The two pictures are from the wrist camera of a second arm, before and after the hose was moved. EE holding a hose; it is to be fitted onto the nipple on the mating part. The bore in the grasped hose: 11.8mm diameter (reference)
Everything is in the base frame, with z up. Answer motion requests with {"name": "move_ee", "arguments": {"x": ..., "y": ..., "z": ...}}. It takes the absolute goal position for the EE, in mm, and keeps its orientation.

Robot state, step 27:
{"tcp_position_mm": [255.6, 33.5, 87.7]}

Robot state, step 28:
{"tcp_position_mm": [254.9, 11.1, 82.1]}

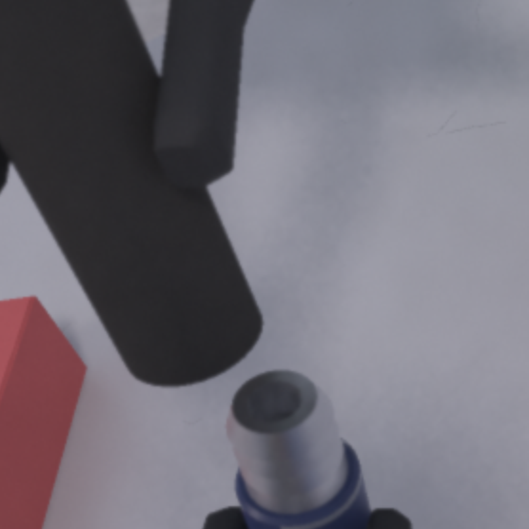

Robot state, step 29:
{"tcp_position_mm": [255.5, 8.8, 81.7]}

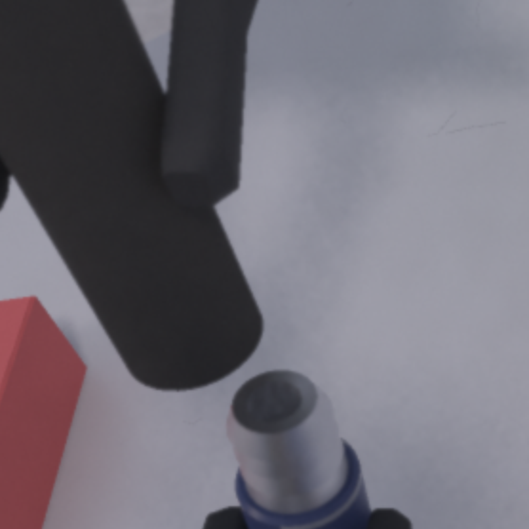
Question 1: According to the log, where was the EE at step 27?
[255.6, 33.5, 87.7]
